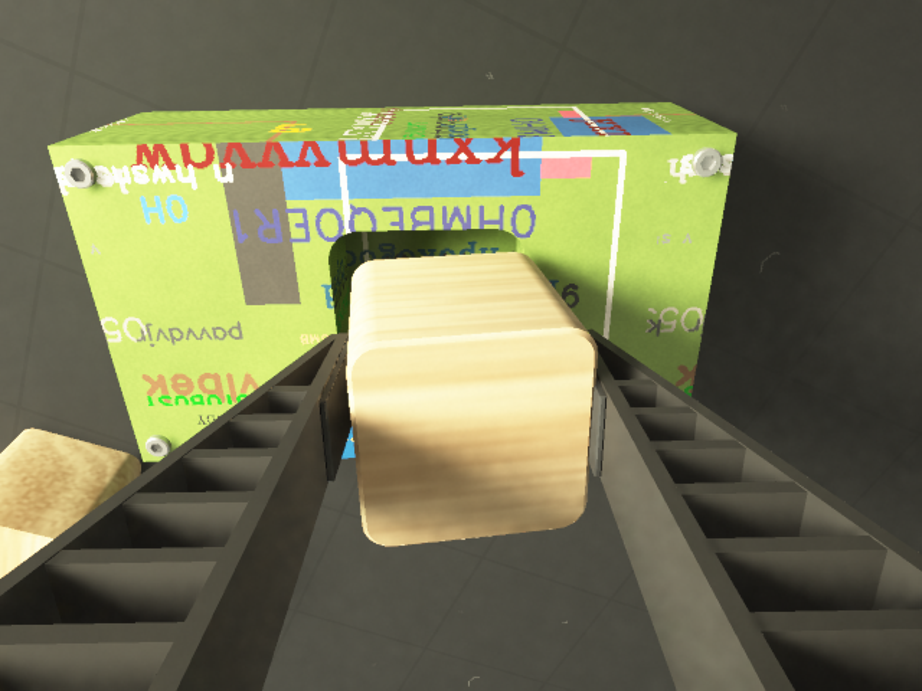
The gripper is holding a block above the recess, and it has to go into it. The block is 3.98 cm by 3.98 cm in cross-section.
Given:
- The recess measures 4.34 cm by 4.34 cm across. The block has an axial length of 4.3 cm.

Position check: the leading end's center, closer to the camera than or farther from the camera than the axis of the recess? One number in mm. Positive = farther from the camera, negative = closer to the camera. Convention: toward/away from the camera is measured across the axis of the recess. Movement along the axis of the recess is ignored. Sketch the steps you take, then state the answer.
Leading end at (447, 340), recess at (429, 320)
Gap along the axis ≈ 6.2 mm
Pushed straight in, it lands at (447, 328)
Its miss has a component of 6.7 px farther from the camera
Scale that way ≈ 3.88 px/mm
Offset = 6.7 / 3.88 = 1.7 mm
Final answer: 1.7
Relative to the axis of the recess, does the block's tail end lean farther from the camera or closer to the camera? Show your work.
Leading end at (447, 340)
30 mm back along its center line: (465, 407)
If it were straight, that would be at (445, 415)
The difference has a component of 8.4 px closer to the camera
At about 4.58 px/mm, that's 8.4 / 4.58 = 1.8 mm
Its tail end leans asin(1.8 / 30) = 3° that way, so its leading end points farther from the camera
Final answer: closer
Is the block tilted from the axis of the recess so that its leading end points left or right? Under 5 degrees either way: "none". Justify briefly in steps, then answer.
Leading end at (447, 340)
30 mm back along its center line: (465, 407)
If it were straight, that would be at (445, 415)
The difference has a component of 19.8 px right
At about 5.46 px/mm, that's 19.8 / 5.46 = 3.6 mm
Its tail end leans asin(3.6 / 30) = 7° that way, so its leading end points left
Final answer: left
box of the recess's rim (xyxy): [324, 228, 526, 401]
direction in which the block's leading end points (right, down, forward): [-0.13, -0.41, 0.90]
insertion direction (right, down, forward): [-0.01, -0.47, 0.88]
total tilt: 8 degrees
